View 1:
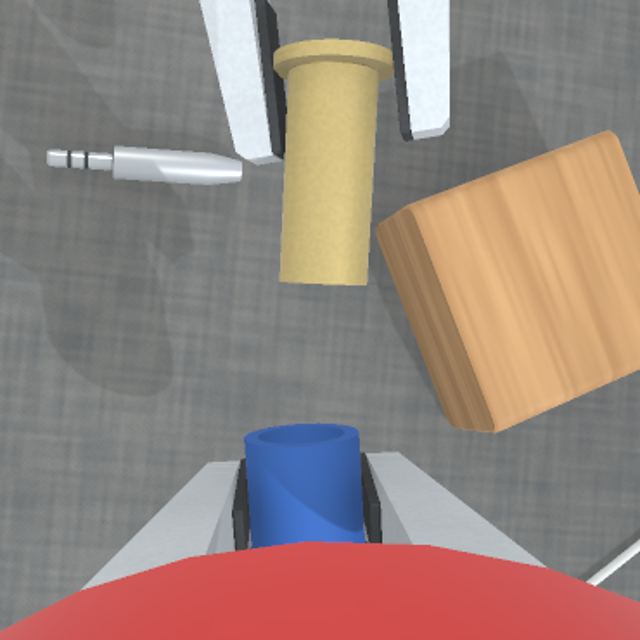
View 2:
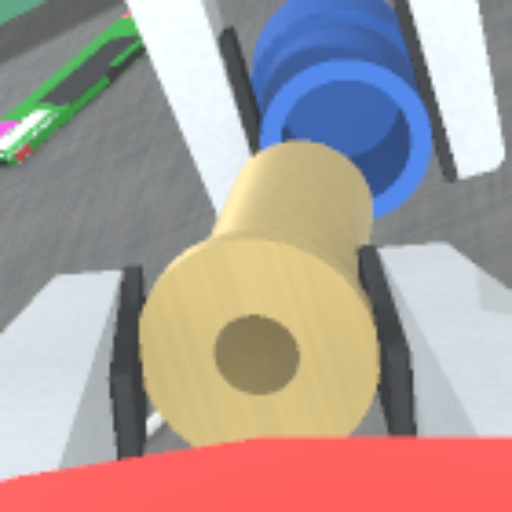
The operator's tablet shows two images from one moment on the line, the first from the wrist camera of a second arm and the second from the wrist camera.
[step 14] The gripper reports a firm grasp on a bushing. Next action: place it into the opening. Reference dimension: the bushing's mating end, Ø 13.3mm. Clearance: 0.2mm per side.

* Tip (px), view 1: (323, 283)
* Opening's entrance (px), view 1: (301, 434)
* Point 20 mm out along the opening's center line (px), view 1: (293, 306)
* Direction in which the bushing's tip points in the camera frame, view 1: [-0.04, 0.99, 0.12]
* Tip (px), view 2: (300, 209)
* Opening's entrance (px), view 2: (345, 142)
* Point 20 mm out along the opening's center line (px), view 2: (353, 200)
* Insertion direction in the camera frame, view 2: [0.08, -0.23, 0.97]
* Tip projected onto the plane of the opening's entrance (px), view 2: (298, 141)
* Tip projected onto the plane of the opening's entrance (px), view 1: (331, 434)

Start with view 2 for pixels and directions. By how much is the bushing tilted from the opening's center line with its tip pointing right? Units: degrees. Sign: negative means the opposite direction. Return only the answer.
6

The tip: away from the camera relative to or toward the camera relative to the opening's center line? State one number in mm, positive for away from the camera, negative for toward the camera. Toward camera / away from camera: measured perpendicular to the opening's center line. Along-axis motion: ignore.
-1

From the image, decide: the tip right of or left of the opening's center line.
Left

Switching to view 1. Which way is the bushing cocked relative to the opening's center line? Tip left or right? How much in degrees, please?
Left, 6°

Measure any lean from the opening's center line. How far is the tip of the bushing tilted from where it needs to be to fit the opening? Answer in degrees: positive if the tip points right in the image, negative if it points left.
-6°
